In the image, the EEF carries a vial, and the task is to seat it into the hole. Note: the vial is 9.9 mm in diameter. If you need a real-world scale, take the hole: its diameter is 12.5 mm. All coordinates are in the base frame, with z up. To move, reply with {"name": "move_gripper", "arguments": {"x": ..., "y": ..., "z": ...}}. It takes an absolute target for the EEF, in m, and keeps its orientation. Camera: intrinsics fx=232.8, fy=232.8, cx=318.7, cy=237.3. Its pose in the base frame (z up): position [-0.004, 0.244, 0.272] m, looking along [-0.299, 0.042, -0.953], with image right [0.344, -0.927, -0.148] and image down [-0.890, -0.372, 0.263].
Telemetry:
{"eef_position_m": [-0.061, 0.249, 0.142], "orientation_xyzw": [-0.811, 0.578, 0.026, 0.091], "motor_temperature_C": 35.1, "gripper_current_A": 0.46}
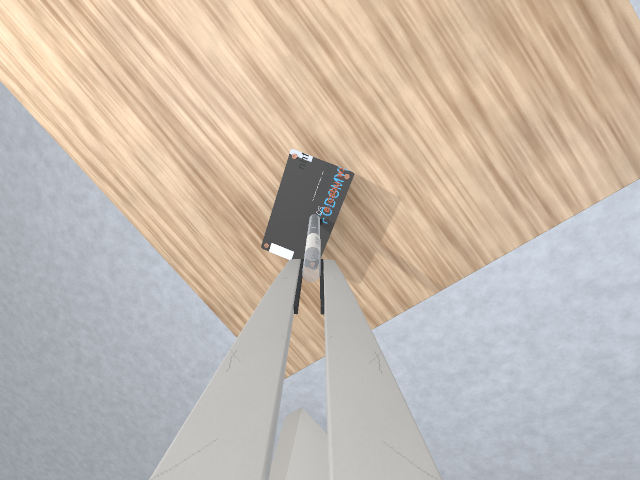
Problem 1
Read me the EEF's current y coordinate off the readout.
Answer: 0.249 m
